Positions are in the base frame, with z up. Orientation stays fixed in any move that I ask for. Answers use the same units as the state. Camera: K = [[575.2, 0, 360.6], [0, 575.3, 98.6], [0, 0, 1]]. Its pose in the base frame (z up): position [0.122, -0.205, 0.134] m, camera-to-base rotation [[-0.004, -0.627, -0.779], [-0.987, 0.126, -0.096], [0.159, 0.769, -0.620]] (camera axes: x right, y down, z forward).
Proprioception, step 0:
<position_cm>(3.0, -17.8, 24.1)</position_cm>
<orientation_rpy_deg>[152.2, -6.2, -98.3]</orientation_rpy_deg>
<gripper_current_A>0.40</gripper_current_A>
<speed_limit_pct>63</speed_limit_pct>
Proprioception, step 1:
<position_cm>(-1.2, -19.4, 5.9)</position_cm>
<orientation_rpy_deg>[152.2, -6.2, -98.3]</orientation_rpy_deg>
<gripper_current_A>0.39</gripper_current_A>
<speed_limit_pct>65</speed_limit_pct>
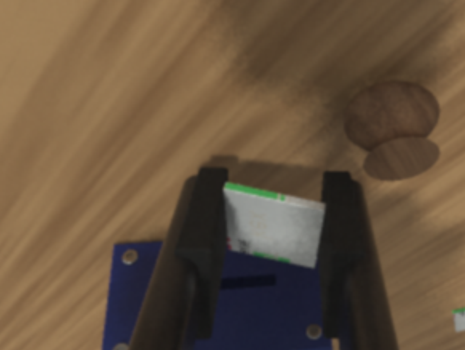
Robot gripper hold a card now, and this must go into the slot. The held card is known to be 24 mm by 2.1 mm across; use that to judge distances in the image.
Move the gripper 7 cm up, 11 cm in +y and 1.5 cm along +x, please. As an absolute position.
(0.3, -8.4, 12.9)
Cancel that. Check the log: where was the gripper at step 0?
(3.0, -17.8, 24.1)
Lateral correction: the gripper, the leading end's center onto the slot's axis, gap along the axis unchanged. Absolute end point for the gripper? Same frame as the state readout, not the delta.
(-1.0, -18.5, 5.5)
